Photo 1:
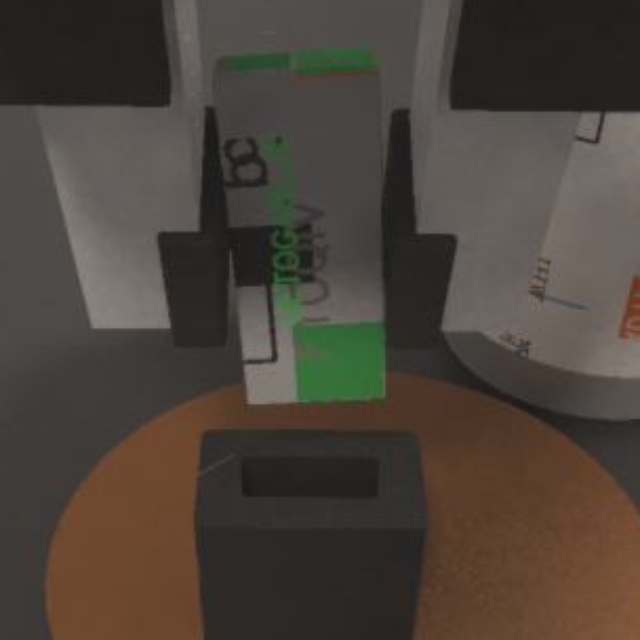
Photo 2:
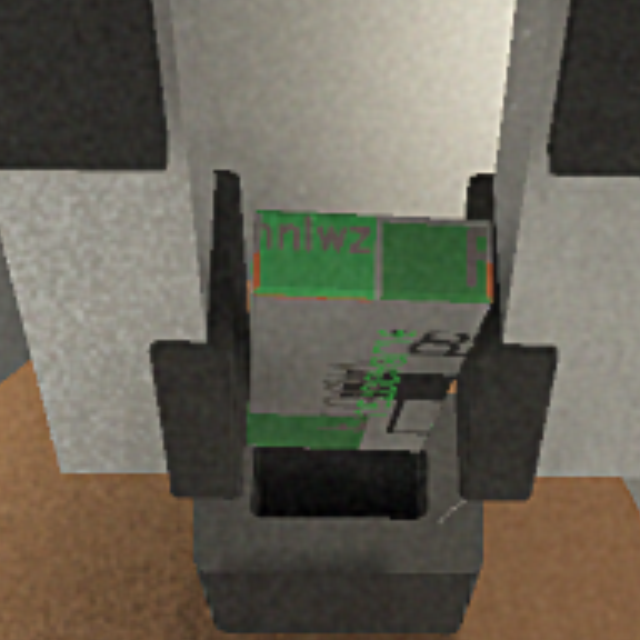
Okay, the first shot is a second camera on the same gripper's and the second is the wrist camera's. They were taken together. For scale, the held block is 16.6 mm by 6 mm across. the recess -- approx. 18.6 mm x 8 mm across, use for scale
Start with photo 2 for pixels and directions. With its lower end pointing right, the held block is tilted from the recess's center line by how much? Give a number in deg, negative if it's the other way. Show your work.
Lower end at [334, 418]
30 mm back along its center line: [362, 302]
If it were straight, that would be at [334, 268]
The difference has a component of 28.7 px right
At about 13.32 px/mm, that's 28.7 / 13.32 = 2.2 mm
Its top leans asin(2.2 / 30) = 4° that way, so its lower end points left
Final answer: -4
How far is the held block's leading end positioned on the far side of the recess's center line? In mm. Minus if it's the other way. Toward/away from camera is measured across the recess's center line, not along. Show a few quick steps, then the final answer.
Photo 2: lower end at [334, 418], recess at [338, 481]
Photo 1: lower end at [316, 390], recess at [310, 476]
Let g be the gap along the axis, d the offset away from photo 2's camera, and s the offset to the right in photo 2
s ≈ -0.5 mm
In photo 2 it looks 5.9 mm out along the axis: 0.33 g + 0.94 d = 5.9
In photo 1 it looks 10.6 mm out along the axis: 0.74 g - 0.67 d - 0.01 s = 10.6
Solving: g = 15.2 mm, d = 0.9 mm
Final answer: 0.9
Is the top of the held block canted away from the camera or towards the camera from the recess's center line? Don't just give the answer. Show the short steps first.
If it were straight, the held block would be seen about 21° from end-on
It's seen about 17° from end-on
Its top leans 21 - 17 = 4° towards the camera, so its lower end points away from the camera
Final answer: Towards
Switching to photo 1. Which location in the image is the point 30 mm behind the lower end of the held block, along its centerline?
[301, 148]
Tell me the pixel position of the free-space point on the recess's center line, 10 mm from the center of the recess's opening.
[311, 417]
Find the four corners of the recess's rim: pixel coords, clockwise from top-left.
[241, 456], [379, 457], [382, 497], [239, 496]
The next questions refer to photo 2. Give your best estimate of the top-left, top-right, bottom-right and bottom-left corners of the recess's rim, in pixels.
[250, 444], [427, 445], [428, 519], [249, 518]
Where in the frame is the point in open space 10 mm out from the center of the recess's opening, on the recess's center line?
[339, 447]
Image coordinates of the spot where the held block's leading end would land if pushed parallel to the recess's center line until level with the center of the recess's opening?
[334, 472]
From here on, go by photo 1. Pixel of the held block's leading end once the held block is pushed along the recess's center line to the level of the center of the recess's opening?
[314, 481]
